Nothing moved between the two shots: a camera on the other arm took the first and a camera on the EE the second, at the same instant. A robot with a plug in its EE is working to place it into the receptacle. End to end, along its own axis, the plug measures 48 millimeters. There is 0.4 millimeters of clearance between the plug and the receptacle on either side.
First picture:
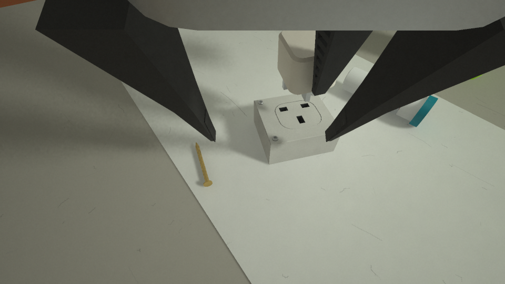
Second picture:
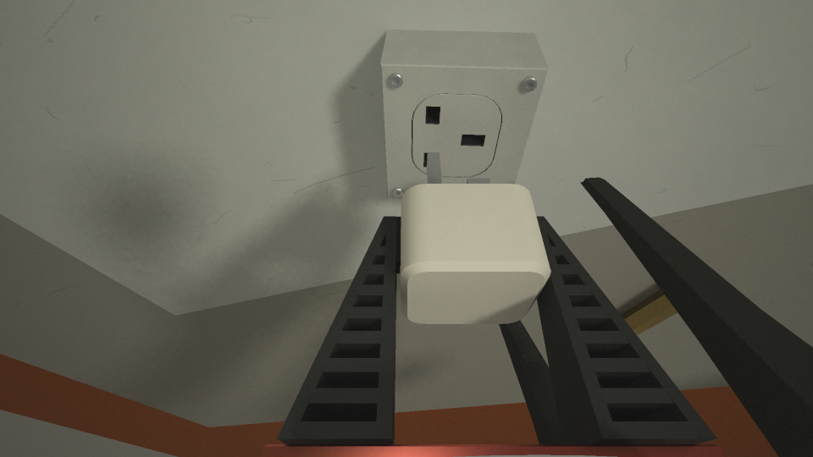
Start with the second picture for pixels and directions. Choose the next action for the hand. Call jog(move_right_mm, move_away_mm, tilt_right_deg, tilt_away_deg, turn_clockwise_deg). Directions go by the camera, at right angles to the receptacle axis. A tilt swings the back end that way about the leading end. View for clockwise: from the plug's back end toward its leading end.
jog(-0.2, -0.1, -2, -4, 0)
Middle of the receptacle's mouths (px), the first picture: (297, 113)
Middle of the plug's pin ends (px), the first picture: (302, 92)
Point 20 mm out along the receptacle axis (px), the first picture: (301, 97)
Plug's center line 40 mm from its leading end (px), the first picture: (308, 50)
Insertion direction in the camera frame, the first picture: [0.00, 0.63, 0.78]
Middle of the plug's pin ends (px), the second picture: (457, 180)
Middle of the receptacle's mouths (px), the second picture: (454, 139)
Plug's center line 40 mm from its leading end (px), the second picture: (467, 275)
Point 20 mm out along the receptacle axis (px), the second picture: (456, 171)
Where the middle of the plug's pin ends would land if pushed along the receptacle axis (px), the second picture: (455, 139)
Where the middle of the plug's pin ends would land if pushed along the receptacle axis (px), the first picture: (297, 114)
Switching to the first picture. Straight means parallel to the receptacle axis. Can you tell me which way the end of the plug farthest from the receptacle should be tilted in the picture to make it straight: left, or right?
Right
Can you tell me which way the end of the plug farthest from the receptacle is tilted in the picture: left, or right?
Left
